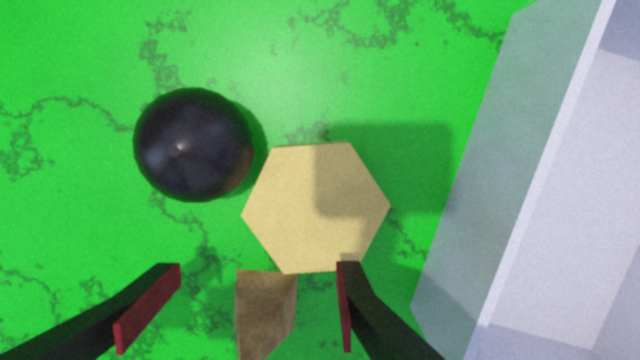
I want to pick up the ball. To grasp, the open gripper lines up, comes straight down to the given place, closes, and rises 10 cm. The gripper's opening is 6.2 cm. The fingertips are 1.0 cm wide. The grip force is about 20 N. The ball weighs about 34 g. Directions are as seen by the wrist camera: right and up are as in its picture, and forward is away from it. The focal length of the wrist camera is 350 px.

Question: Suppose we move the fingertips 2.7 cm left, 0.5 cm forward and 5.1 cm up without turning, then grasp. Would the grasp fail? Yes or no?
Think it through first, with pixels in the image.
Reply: Open fingertips: (121, 147) and (270, 146)
Their height above the table: 2.5 cm
Way in: clear.
The fingers overlap it by 2.3 cm from their tips.
Width at the pads: 4.7 cm
Once gripped, the pads press on it about 10° from head-on.
Weight: about 34 g
Center of mass: (196, 146), 0.0 cm horizontally from the middle of where it's gripped
The pads can hold that.
Answer: No

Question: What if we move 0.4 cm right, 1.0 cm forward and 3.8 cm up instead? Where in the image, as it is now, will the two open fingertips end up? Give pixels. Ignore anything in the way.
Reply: (200, 178) and (344, 177)
